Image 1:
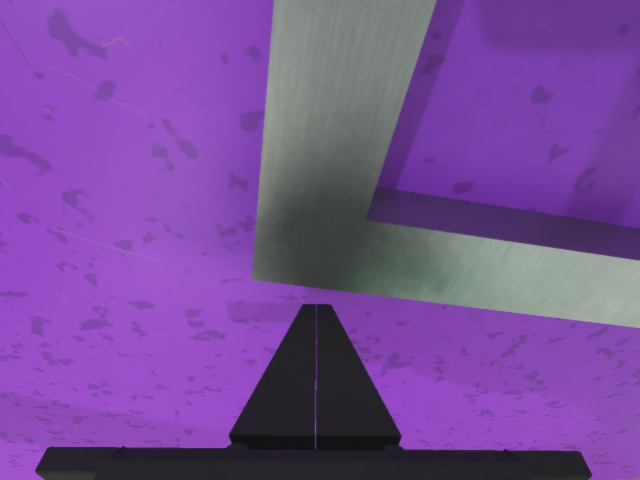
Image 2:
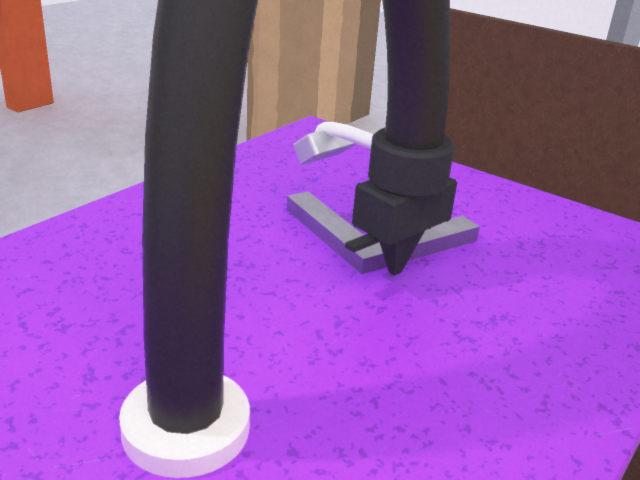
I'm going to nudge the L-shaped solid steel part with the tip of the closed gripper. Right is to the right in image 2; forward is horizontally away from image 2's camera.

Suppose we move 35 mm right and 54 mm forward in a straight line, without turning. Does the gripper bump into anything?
Yes
